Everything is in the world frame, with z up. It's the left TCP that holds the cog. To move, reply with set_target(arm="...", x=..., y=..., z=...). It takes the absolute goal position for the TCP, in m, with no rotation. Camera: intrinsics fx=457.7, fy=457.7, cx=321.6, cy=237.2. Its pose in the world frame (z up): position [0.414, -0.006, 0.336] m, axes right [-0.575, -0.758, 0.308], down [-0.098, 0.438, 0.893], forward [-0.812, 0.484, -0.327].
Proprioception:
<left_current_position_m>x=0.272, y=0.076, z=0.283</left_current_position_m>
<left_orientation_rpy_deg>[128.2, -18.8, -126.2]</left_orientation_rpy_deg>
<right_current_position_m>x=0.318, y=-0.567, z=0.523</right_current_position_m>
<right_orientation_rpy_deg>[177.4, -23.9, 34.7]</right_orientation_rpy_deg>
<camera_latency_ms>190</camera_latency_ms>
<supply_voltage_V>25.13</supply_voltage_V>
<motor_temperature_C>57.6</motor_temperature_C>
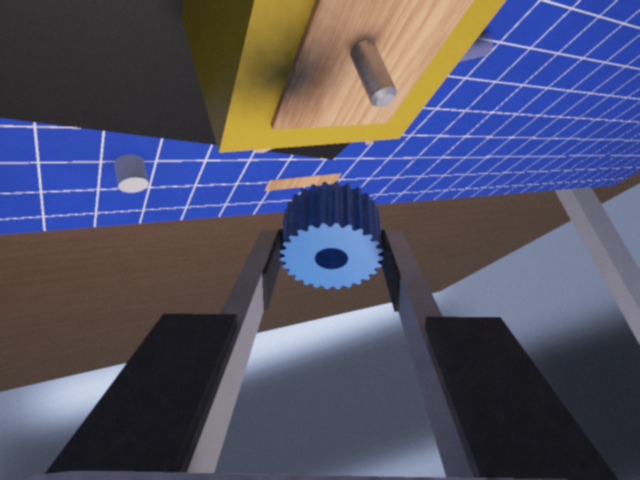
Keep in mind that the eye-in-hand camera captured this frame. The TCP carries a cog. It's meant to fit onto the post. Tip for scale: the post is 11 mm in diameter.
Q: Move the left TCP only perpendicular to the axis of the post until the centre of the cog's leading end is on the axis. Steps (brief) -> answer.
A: Now at x=0.272, y=0.076, z=0.283
Move by x=-0.005, y=-0.037, z=0.000
x: 0.272 - 0.005 = 0.267
y: 0.076 - 0.037 = 0.039
z: 0.283 + 0.000 = 0.283
Final answer: set_target(arm="left", x=0.267, y=0.039, z=0.283)
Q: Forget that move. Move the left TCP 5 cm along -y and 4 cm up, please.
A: set_target(arm="left", x=0.272, y=0.026, z=0.323)
